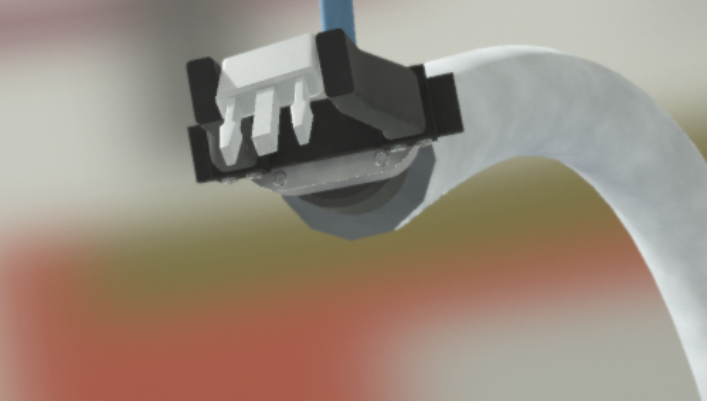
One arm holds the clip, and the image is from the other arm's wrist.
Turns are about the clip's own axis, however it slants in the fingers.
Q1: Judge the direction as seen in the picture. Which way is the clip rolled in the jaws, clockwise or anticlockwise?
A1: anticlockwise

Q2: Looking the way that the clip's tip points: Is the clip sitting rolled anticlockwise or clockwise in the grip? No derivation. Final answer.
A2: clockwise
